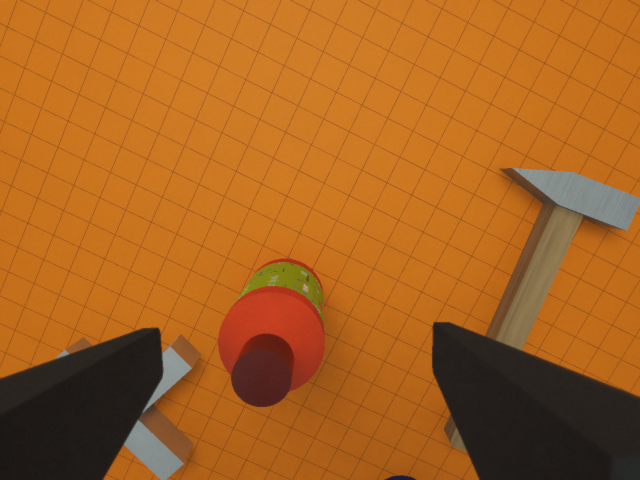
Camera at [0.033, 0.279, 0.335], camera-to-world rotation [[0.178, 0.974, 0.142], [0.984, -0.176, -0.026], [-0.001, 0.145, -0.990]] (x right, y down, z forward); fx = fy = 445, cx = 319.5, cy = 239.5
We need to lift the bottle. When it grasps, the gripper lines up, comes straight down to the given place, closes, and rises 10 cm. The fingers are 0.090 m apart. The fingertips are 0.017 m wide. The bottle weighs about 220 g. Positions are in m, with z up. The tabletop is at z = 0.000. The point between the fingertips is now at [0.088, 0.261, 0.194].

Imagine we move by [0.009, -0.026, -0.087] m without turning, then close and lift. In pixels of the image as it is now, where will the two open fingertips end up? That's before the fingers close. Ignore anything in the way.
[175, 311] and [345, 308]

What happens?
It slips out of the fingers as they lift.

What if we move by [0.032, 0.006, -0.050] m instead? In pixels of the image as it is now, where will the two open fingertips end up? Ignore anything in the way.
[229, 372] and [427, 368]

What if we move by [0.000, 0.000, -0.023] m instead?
[183, 327] and [417, 323]

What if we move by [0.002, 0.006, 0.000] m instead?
[181, 353] and [451, 348]
